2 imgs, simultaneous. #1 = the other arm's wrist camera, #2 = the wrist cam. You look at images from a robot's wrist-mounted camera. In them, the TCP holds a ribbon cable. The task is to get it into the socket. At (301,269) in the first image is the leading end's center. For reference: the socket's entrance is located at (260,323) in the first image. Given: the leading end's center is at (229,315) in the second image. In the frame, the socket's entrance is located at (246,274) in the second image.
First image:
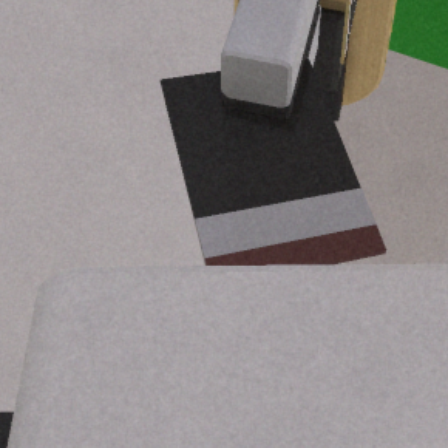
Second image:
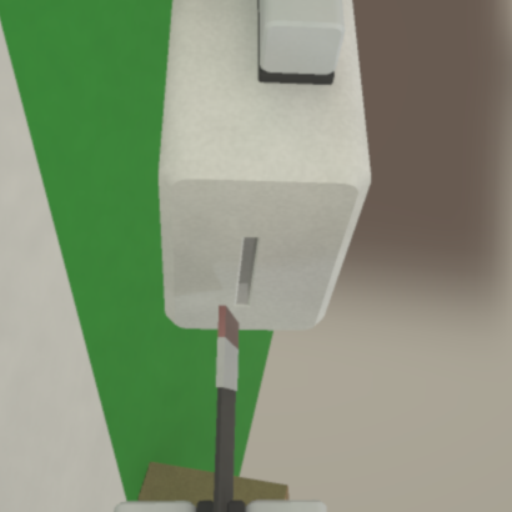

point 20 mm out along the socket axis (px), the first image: (262,182)
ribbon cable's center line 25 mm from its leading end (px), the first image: (252,120)
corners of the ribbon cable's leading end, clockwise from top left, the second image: (218,305), (226,305), (238,323), (232,323)
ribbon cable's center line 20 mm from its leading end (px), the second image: (225,468)
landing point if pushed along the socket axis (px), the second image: (230,259)
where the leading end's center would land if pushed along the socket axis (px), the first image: (302,333)

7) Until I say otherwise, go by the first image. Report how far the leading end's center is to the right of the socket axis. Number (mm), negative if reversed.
5.2

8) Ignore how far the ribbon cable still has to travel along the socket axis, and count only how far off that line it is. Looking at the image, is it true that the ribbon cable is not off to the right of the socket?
No

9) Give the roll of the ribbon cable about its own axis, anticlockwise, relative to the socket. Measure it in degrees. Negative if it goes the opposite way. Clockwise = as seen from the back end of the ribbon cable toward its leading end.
6.7

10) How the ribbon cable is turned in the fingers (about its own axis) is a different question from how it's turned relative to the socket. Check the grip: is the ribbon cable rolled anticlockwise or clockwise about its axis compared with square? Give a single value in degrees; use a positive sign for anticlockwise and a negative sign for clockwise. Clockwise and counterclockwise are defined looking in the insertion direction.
5.2

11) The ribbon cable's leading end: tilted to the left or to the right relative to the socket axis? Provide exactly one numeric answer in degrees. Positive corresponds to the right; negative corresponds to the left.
15.7

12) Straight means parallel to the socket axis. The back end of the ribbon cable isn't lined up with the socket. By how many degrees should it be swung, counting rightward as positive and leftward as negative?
+15.7°

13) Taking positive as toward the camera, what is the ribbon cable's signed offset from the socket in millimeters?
-2.7 mm

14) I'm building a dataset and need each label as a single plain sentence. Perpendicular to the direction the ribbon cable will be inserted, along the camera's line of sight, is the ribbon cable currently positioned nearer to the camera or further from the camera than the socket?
It is positioned further from the camera.
